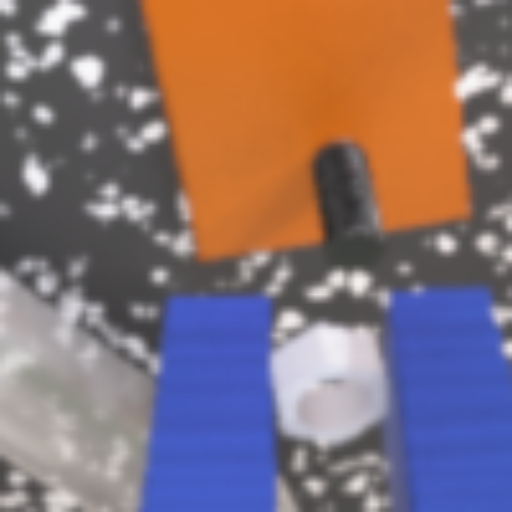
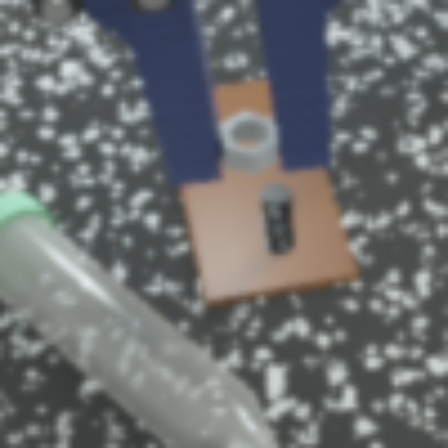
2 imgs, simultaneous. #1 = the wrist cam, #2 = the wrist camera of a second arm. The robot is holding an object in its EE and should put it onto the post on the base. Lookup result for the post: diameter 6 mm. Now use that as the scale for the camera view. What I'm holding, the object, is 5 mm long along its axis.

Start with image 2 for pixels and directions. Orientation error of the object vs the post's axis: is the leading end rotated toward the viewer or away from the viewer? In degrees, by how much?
away, 2°
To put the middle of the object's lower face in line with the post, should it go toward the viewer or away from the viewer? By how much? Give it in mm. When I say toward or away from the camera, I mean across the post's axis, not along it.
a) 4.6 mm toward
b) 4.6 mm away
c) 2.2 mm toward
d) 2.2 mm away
d
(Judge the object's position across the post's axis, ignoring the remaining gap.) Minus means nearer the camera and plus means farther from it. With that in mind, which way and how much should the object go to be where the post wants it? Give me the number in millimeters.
+2.2 mm
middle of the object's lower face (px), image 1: (323,362)
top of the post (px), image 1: (356,252)
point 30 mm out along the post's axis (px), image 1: (401,491)
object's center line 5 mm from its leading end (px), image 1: (333,403)
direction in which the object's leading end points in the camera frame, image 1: [-0.14, -0.50, 0.85]
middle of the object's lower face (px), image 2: (248,153)
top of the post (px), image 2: (276,192)
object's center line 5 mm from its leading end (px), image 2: (249,133)
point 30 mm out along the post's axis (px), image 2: (268,67)
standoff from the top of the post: 12.3 mm
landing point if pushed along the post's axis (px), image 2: (253,202)
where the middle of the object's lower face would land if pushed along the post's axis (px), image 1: (309,272)
